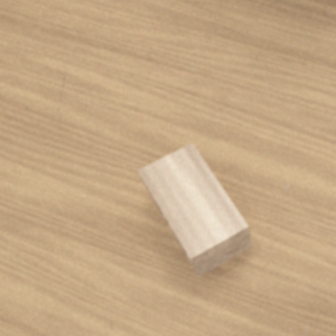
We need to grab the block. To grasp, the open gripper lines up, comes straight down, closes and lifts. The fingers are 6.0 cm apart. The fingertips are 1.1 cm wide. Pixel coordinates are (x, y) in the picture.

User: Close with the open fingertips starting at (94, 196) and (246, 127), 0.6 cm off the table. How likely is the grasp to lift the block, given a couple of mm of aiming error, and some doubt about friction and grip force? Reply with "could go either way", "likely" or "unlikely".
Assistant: could go either way
